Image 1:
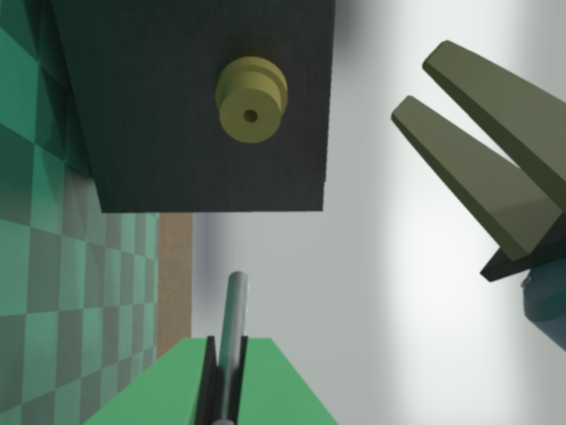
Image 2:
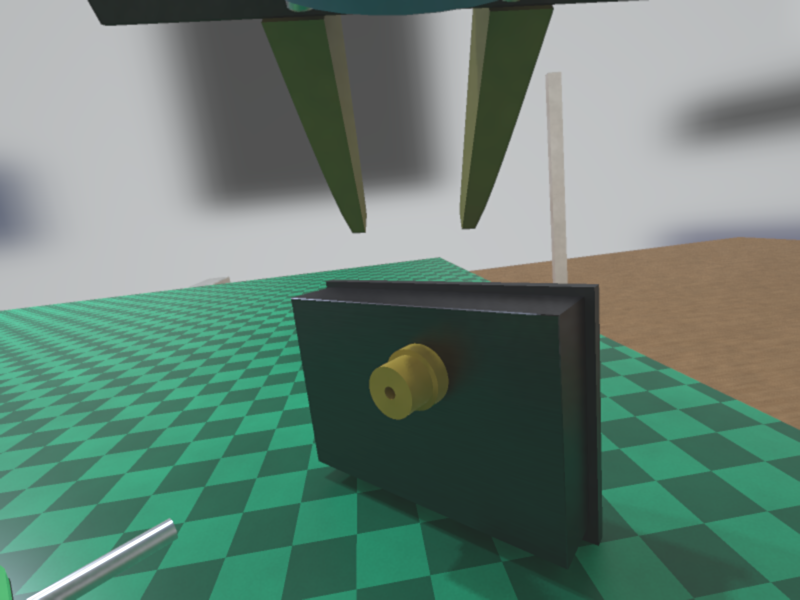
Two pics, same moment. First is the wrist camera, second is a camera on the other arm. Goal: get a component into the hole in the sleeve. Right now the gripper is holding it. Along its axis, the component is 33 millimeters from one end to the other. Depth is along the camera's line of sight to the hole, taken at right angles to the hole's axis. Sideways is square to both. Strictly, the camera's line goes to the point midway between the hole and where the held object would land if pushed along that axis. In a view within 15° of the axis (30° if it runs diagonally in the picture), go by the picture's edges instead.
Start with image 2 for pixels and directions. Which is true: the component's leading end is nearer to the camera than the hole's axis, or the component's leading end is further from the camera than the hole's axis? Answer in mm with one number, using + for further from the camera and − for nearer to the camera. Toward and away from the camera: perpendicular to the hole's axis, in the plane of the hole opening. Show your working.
Image 2: tip at [173, 528], hole at [389, 393]
Image 1: tip at [238, 279], hole at [250, 116]
Let g be the gap along the axis, d the offset away from image 2's camera, and s the offset downward in image 2
s ≈ 0.6 mm
In image 2 it looks 47.7 mm out along the axis: 0.75 g + 0.66 d = 47.7
In image 1 it looks 30.8 mm out along the axis: 0.47 g - 0.69 d + 0.54 s = 30.8
Solving: g = 64.1 mm, d = -0.5 mm
=> -0.5
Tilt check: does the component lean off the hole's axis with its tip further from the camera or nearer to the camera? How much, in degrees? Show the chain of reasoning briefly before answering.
If it were straight, the component would be seen about 77° from end-on
It's seen about 81° from end-on
Its tail end leans 81 - 77 = 4° further from the camera, so its tip points nearer to the camera
=> Nearer, 4°
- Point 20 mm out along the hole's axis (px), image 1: [247, 154]
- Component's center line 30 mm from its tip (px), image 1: [226, 408]
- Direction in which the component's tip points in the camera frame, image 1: [0.00, -0.54, 0.84]
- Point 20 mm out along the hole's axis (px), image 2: [341, 422]
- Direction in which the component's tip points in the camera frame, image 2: [0.67, -0.24, 0.70]
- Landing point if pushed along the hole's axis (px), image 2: [391, 394]
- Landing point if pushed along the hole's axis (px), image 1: [249, 118]
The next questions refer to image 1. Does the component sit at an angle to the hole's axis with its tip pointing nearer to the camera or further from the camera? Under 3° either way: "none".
Further
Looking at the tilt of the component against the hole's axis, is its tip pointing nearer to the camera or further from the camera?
Further
